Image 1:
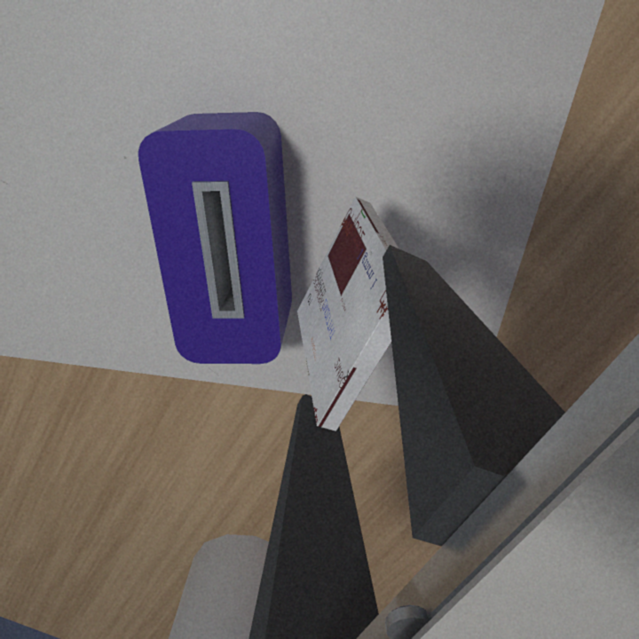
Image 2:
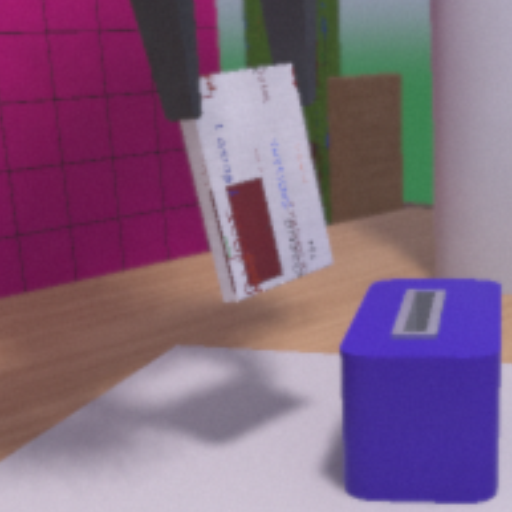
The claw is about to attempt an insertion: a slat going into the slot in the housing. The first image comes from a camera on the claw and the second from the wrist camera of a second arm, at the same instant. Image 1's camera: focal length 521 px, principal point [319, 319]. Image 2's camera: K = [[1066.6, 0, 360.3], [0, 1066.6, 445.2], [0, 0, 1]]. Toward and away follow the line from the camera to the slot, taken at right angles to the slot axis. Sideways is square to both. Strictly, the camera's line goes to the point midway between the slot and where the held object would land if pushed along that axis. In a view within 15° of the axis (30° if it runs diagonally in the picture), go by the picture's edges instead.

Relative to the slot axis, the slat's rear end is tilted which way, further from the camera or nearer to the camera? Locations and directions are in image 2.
further
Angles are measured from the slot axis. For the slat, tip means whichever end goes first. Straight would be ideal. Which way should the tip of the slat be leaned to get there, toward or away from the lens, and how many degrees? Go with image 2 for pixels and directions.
Away from the lens, 4°
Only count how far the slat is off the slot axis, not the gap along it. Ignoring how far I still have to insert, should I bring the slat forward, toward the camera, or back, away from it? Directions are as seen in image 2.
I should bring it forward.
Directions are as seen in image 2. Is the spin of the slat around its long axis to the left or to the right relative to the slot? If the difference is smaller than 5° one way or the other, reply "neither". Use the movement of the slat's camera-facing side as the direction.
left
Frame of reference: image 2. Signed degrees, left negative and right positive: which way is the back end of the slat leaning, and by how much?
-10°
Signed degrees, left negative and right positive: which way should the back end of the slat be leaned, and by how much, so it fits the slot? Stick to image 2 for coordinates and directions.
+10°
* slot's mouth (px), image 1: [219, 254]
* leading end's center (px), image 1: [331, 259]
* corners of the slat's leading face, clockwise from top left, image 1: [355, 196], [370, 202], [311, 315], [297, 310]
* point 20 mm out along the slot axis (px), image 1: [205, 276]
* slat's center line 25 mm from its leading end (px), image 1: [343, 293]
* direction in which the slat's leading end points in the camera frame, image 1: [-0.12, -0.52, 0.85]
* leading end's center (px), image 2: [281, 282]
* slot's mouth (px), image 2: [420, 310]
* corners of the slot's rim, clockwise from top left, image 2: [415, 292], [435, 292], [426, 331], [403, 331]
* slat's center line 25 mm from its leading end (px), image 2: [262, 200]
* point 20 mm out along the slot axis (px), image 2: [420, 244]
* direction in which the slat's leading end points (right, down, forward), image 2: [0.20, 0.94, 0.29]
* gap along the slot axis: 8.7 mm
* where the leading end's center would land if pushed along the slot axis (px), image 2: [282, 310]
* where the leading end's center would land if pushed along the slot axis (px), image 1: [332, 250]
